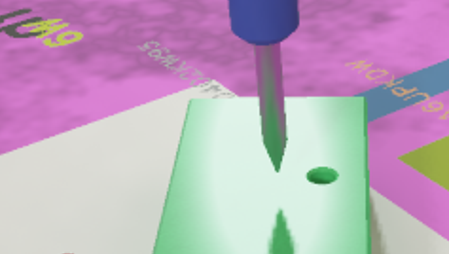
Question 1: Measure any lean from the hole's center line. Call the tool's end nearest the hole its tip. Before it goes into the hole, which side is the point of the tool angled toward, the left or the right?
It's angled toward the right.

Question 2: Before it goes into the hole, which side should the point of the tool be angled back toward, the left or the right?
It should be angled back toward the left.

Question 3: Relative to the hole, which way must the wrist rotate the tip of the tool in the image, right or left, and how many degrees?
Left, 2 degrees

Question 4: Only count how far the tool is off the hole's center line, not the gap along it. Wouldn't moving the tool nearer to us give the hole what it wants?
No

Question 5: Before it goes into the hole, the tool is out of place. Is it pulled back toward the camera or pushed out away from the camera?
Pulled back

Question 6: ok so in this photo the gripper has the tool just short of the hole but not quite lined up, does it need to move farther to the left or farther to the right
farther to the right

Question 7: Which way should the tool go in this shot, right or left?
It should go right.

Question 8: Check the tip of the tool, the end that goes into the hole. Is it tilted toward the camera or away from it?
Away from it

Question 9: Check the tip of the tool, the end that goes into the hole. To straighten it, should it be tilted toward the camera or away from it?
Toward the camera

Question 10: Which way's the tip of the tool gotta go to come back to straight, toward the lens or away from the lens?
Toward
